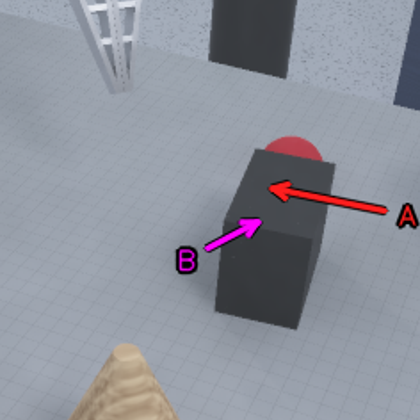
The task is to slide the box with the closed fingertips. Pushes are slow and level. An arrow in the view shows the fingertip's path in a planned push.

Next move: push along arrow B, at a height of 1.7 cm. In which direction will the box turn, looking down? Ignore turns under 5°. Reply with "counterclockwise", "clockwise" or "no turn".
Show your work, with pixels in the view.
The push goes from (207, 248) to (257, 222).
In the view, it goes mostly right.
The center of mass is at (275, 236). Projected to the push's height, it's at (273, 256).
The push's line passes above the center of mass.
Pushing right, above the center of mass, turns it clockwise.
Answer: clockwise
